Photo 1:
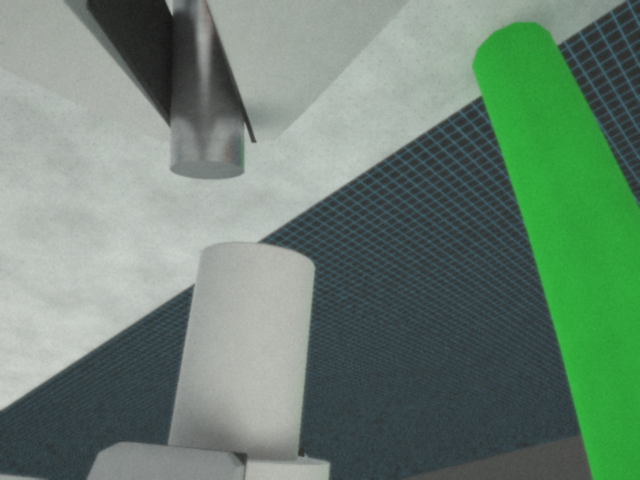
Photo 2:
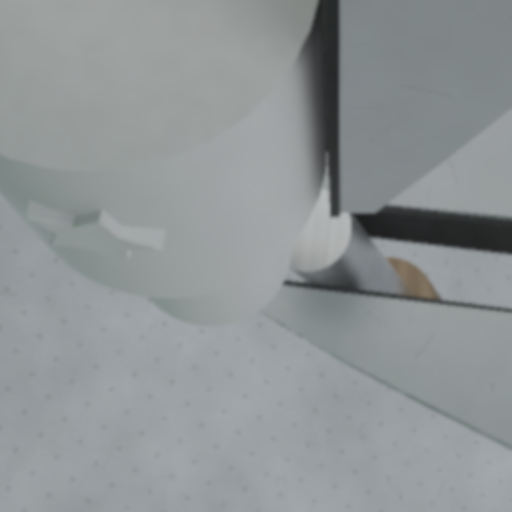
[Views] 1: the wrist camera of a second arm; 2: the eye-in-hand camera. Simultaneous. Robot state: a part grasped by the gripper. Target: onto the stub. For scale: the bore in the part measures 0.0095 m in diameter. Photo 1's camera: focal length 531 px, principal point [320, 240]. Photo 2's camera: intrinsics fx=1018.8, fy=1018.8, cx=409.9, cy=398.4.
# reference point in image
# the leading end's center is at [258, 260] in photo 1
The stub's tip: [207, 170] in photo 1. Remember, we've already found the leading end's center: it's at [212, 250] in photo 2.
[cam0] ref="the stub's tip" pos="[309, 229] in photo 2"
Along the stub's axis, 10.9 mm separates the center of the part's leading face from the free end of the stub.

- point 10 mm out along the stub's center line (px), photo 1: [206, 249]
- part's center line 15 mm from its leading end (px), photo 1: [243, 374]
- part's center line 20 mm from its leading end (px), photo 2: [180, 170]
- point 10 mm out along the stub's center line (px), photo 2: [283, 202]
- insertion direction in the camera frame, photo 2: [0.16, 0.10, 0.98]
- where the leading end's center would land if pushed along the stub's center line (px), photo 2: [246, 274]
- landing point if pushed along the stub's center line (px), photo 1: [257, 181]
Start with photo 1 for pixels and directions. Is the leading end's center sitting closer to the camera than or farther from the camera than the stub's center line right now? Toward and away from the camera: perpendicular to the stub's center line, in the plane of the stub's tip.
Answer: farther
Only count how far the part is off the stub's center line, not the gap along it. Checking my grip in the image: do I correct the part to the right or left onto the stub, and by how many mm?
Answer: Left, 7 mm
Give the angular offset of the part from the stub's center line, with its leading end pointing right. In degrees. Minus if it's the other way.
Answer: 8
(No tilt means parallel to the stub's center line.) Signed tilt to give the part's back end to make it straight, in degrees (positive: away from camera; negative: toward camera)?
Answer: +11°
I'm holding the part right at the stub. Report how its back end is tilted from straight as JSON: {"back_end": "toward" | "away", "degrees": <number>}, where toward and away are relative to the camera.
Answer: {"back_end": "toward", "degrees": 11}
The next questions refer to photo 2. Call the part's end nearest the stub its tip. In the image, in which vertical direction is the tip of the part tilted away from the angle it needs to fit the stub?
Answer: Down
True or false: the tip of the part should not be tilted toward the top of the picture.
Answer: False
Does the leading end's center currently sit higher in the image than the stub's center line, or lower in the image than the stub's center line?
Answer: lower
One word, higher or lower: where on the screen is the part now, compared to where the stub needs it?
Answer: lower
